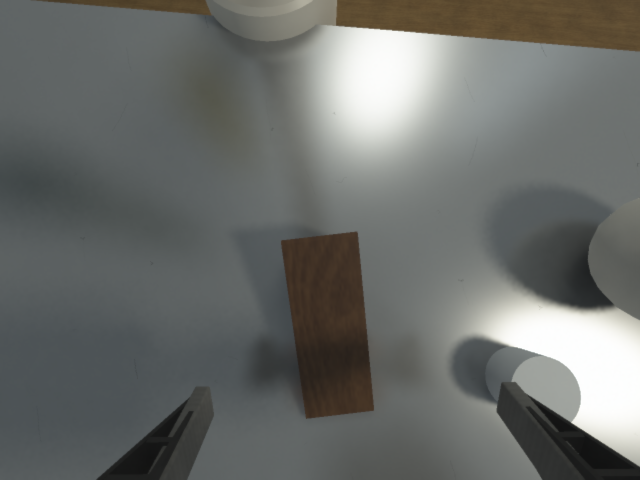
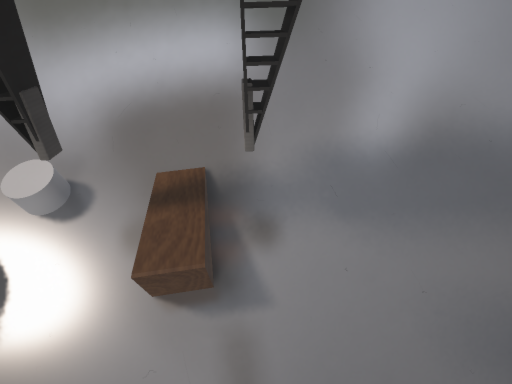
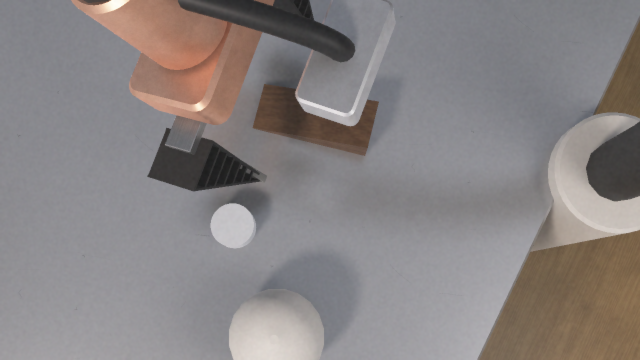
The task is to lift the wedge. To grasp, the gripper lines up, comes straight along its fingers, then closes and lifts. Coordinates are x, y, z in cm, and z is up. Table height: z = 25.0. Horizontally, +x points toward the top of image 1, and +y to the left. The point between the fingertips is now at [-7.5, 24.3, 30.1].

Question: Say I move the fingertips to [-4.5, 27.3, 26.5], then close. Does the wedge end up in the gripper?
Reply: Yes

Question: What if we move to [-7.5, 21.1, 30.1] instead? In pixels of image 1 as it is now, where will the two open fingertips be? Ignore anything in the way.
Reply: [301, 401] and [588, 397]

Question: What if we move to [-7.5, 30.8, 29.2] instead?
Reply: [57, 390] and [315, 386]

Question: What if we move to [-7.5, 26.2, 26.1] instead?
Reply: [205, 368] and [409, 365]

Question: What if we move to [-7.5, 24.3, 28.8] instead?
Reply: [225, 387] and [478, 384]

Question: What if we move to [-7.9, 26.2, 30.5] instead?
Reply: [152, 416] and [448, 412]

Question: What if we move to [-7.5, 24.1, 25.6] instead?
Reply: [250, 366] and [448, 363]

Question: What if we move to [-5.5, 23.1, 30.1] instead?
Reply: [246, 344] and [524, 339]

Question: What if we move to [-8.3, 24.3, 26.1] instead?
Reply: [242, 386] and [450, 383]
